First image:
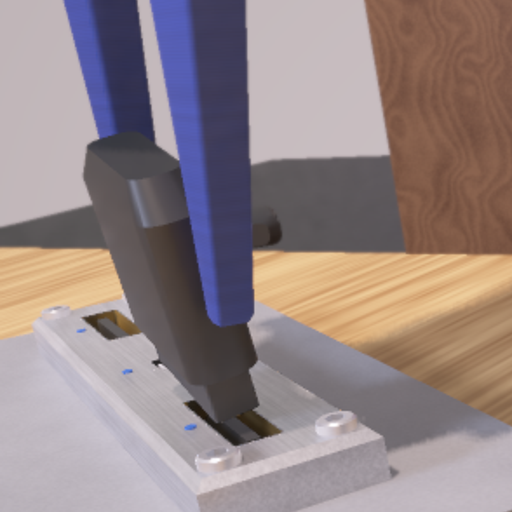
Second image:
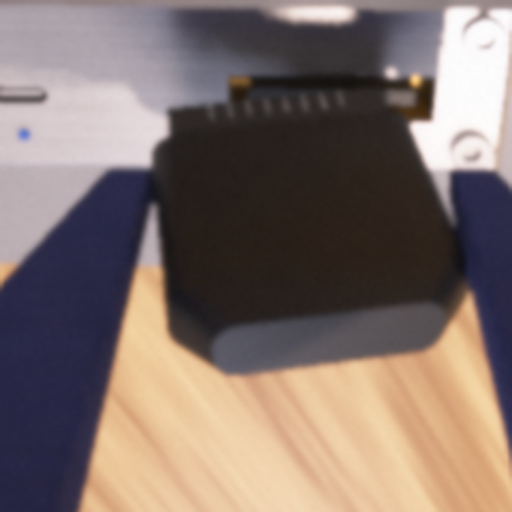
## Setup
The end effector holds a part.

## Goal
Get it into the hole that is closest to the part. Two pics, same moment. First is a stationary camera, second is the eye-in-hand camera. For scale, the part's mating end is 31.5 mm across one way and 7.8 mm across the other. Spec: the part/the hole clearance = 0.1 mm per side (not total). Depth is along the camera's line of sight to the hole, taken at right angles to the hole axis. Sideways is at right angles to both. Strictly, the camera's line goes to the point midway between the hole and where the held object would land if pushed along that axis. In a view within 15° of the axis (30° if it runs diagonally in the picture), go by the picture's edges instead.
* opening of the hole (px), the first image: (230, 417)
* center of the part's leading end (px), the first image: (207, 381)
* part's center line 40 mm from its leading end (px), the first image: (137, 170)
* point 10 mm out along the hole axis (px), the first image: (218, 362)
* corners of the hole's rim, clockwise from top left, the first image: (182, 403), (226, 391), (283, 432), (234, 446)
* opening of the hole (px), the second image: (332, 99)
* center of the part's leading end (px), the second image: (274, 117)
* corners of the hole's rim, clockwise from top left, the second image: (226, 74), (438, 77), (434, 124), (227, 121)
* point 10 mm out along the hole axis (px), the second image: (333, 133)
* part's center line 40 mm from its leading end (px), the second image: (326, 322)
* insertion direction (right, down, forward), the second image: [0.00, -0.50, 0.86]
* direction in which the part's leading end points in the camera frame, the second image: [-0.17, -0.60, 0.78]
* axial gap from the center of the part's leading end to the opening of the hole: 4.7 mm
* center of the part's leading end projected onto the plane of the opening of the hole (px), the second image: (275, 102)
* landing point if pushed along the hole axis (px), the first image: (213, 406)
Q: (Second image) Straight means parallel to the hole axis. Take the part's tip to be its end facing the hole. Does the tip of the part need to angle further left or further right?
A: Further right
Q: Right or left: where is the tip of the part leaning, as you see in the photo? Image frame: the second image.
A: left
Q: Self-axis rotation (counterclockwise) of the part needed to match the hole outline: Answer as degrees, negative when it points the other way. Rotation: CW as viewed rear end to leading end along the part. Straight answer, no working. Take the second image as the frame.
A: -1
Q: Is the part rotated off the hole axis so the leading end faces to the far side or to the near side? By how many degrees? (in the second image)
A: near side, 7 deg
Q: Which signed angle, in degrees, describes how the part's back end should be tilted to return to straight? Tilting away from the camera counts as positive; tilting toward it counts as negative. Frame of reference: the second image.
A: -7°
